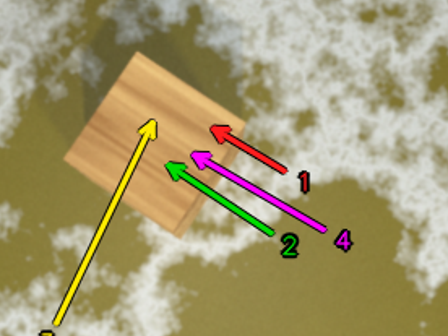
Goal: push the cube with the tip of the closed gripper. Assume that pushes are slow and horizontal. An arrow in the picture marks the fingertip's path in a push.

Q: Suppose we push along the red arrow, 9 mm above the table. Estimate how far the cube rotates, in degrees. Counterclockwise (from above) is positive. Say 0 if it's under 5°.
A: 21
